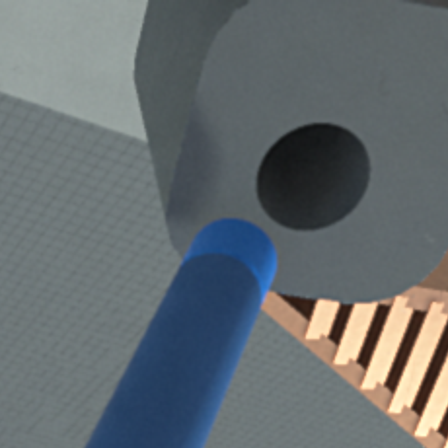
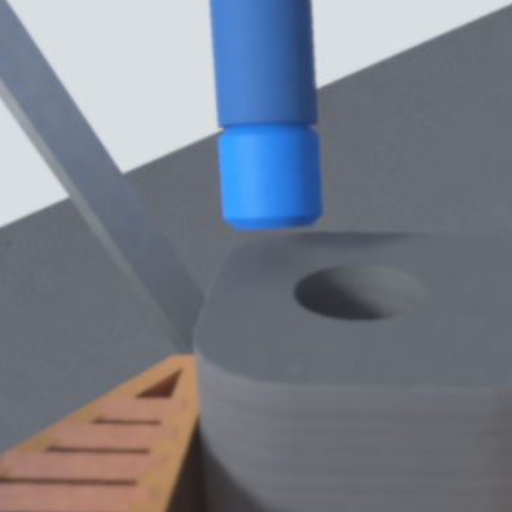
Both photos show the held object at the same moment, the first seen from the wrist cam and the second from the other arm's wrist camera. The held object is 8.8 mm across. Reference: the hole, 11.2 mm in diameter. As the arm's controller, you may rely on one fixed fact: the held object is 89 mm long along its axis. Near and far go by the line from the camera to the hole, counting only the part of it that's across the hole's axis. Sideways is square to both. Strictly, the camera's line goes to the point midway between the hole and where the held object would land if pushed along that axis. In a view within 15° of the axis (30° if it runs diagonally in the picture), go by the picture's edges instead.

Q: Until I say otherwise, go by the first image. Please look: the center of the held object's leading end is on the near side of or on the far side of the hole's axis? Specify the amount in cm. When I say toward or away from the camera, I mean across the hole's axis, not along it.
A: 0.29 cm to the far side

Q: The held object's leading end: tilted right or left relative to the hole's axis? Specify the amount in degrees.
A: 18° right

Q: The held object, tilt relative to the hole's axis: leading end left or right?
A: right
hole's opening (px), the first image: (313, 178)
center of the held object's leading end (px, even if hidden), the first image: (234, 255)
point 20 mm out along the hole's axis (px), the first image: (353, 272)
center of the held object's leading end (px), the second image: (274, 227)
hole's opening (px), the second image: (359, 291)
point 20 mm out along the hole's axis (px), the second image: (360, 50)
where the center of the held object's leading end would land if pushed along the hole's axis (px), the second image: (275, 260)
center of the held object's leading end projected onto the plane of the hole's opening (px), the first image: (230, 240)

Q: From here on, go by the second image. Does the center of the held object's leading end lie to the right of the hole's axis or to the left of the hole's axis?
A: left

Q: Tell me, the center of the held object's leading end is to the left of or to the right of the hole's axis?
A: left

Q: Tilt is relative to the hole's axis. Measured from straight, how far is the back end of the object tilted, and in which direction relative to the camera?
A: 19°, away from the camera

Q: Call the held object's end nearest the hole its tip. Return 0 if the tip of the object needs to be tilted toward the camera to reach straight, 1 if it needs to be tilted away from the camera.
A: 1

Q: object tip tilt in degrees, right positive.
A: 2

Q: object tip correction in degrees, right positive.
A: -2
